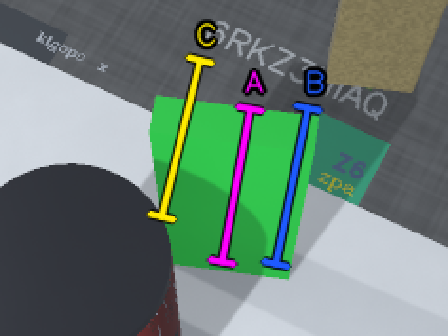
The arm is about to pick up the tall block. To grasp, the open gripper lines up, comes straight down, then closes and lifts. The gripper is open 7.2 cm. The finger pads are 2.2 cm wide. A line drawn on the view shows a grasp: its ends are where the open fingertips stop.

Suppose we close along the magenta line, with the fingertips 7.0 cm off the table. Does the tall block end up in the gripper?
Yes.
